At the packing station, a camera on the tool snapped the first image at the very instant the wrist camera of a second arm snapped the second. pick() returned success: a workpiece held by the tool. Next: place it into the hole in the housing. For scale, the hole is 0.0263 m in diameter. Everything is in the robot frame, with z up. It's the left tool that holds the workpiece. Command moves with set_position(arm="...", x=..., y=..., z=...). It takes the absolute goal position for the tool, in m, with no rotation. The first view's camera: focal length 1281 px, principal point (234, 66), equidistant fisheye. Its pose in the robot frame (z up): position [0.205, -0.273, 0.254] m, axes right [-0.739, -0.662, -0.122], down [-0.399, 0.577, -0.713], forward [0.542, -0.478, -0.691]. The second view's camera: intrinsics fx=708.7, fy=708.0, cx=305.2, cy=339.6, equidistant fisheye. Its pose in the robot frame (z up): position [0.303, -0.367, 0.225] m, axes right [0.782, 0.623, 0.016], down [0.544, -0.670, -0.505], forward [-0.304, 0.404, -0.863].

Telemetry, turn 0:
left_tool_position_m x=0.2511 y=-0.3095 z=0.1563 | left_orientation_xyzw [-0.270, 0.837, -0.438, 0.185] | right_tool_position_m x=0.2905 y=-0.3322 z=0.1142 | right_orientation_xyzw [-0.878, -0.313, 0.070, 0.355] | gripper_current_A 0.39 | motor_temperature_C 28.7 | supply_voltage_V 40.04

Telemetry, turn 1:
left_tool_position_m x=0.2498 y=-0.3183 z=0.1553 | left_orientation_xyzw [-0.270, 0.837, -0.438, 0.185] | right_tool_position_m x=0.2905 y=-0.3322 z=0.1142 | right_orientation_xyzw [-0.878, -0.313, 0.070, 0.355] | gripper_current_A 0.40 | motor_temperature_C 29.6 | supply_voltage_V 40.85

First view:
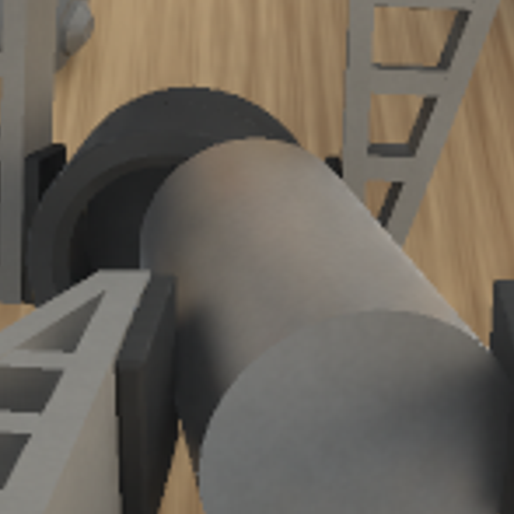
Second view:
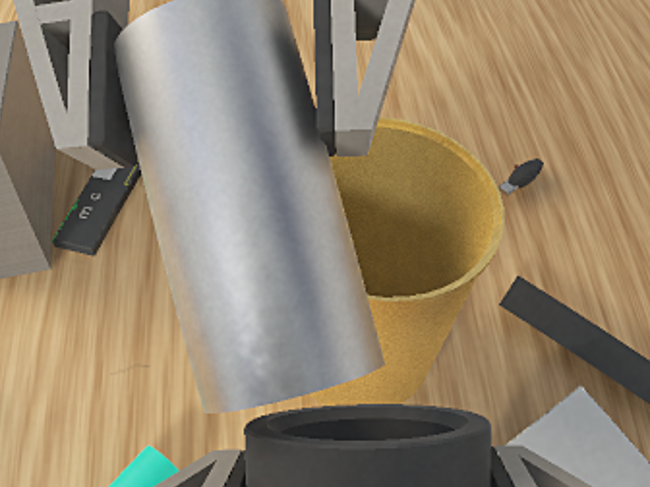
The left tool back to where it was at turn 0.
set_position(arm="left", x=0.2511, y=-0.3095, z=0.1563)
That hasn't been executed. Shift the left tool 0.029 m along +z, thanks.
set_position(arm="left", x=0.2498, y=-0.3183, z=0.1843)
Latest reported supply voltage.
40.85 V
